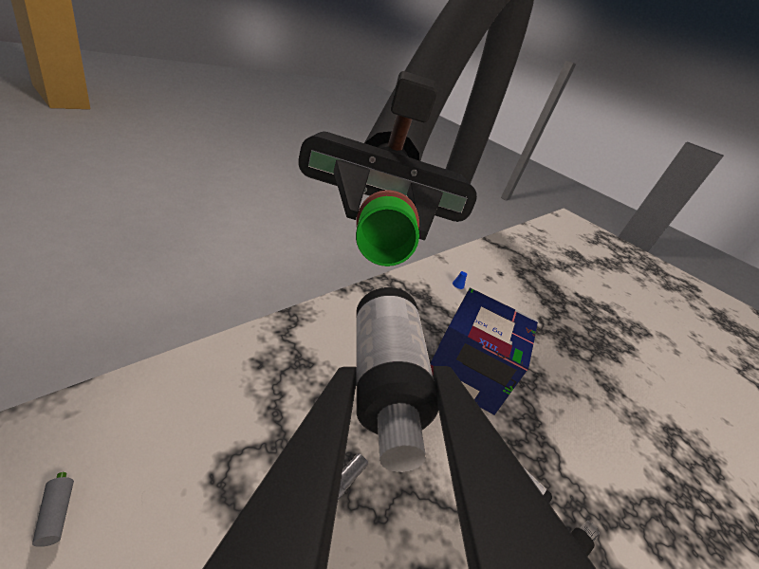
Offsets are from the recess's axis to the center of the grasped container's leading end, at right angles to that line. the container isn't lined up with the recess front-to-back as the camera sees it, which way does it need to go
forward, toward the camera
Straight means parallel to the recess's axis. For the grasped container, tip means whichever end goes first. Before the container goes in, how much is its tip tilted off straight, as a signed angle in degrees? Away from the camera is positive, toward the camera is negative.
-8°
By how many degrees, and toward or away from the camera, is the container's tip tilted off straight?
8 degrees, toward the camera.
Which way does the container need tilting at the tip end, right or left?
Right
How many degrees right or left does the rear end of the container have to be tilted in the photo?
5° left.
